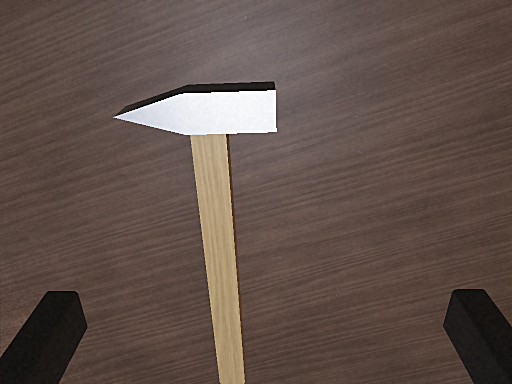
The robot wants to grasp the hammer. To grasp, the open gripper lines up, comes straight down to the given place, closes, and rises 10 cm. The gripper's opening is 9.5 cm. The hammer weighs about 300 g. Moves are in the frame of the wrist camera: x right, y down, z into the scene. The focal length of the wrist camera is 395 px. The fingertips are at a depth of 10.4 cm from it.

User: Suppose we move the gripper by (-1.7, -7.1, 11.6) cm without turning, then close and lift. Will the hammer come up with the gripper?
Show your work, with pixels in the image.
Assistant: Open fingertips: (144, 120) and (315, 118)
Their height above the table: 1.2 cm
Way in: a finger hits the hammer at (123, 114).
Answer: No.

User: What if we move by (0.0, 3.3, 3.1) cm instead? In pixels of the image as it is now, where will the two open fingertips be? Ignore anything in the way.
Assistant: (123, 380) and (402, 379)

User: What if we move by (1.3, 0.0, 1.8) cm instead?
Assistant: (150, 292) and (460, 290)

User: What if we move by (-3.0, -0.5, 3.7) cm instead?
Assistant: (44, 266) and (311, 264)

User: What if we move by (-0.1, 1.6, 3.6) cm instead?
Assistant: (124, 325) and (392, 324)
